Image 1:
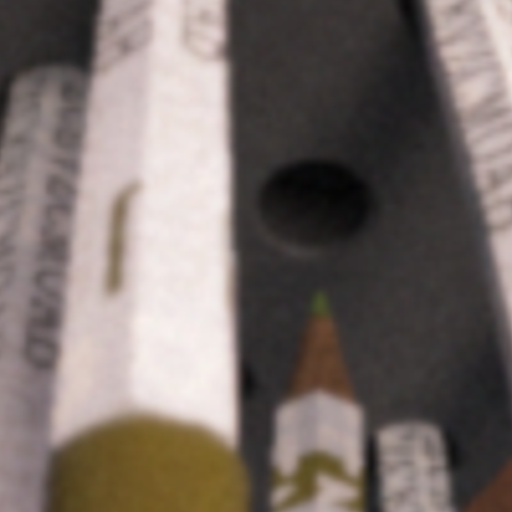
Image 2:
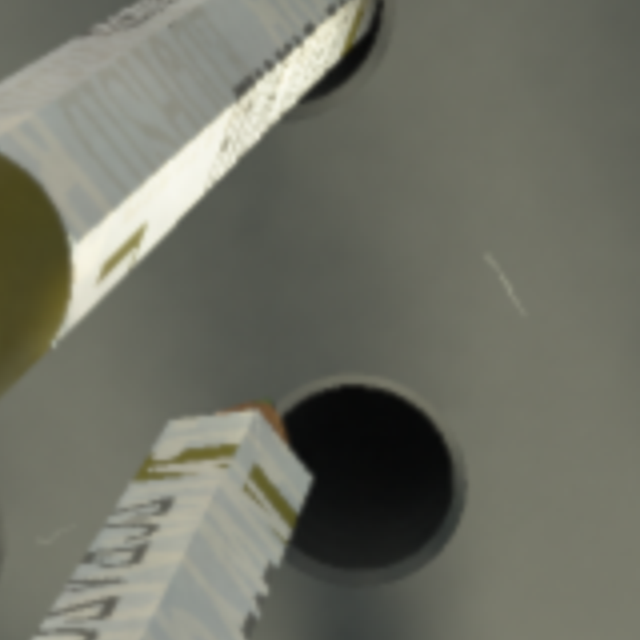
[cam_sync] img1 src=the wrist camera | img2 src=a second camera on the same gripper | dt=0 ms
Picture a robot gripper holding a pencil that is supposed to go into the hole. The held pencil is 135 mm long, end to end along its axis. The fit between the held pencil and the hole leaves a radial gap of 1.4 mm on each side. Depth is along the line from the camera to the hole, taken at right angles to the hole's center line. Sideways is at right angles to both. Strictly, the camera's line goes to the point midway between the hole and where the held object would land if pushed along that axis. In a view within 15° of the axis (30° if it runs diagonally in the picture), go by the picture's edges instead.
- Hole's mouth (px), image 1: (316, 209)
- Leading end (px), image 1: (319, 294)
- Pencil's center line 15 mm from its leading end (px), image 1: (319, 381)
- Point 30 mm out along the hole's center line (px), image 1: (333, 386)
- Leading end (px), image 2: (265, 405)
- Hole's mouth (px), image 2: (354, 481)
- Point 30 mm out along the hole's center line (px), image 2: (285, 625)
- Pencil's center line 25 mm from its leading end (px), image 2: (217, 502)
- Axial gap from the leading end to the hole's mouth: 5.7 mm
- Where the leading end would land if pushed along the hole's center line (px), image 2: (279, 384)
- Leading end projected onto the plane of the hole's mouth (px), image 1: (316, 264)
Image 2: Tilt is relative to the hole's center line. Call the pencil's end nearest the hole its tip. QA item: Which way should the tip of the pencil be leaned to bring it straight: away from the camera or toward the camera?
The tip should be leaned 3° toward the camera.
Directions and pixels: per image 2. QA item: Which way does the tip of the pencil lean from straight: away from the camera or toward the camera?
The tip leans 3° away from the camera.
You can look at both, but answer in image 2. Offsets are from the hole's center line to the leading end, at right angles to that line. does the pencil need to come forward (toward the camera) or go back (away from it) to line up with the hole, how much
back, 3.4 mm
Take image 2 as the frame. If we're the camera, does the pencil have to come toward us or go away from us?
away from us
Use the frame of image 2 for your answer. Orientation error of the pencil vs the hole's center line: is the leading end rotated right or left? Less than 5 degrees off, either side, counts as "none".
none
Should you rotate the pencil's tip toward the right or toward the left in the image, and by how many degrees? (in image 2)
Toward the right, 2°
